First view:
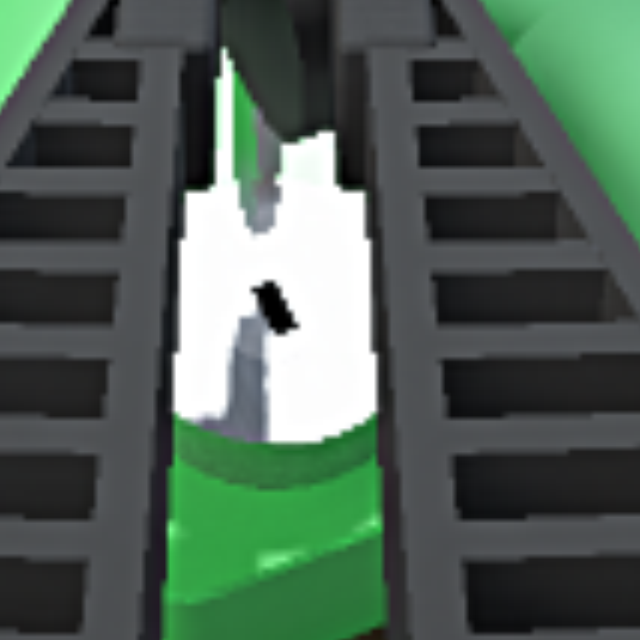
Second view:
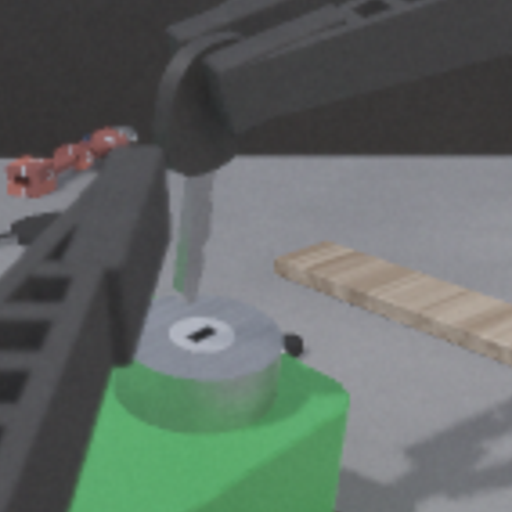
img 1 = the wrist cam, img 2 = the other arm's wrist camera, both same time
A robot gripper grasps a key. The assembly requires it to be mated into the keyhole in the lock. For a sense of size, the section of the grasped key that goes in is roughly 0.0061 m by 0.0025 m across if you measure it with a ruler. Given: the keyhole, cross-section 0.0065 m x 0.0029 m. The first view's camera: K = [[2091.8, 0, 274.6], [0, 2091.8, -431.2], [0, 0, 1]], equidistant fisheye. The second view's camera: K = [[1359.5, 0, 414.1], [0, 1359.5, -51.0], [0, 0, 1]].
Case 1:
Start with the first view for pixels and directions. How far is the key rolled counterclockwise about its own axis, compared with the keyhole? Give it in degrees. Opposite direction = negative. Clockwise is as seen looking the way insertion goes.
1
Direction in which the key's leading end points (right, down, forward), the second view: [-0.14, 0.96, 0.23]
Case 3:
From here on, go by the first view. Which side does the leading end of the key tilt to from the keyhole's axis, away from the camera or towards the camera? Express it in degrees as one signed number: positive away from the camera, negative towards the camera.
0
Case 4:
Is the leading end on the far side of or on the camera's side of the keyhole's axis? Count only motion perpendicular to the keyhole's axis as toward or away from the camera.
Far side
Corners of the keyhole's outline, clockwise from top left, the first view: (248, 287), (275, 277), (302, 328), (275, 339)
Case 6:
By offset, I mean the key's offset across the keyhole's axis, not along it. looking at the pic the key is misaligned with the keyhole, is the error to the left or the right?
to the left
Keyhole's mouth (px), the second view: (202, 334)
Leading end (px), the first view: (260, 226)
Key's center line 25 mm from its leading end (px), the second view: (202, 172)
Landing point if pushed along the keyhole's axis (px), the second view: (182, 342)
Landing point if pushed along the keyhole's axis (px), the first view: (260, 269)
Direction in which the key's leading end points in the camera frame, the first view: [0.00, 0.76, 0.65]
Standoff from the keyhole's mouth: 0.8 cm
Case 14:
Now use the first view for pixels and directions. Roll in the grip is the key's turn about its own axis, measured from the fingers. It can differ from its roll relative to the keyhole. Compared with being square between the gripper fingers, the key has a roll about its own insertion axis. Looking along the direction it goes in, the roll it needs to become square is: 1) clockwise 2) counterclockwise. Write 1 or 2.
1
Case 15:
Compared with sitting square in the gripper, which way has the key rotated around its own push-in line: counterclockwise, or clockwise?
It has rotated counterclockwise, by 25 degrees.
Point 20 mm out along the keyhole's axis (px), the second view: (214, 235)
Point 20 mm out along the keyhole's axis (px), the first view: (275, 202)
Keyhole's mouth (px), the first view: (275, 307)
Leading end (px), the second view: (187, 301)
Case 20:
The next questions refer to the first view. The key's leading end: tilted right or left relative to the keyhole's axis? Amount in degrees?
0°
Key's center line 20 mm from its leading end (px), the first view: (259, 110)
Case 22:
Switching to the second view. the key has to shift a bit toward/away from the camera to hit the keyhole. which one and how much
away, 3 mm
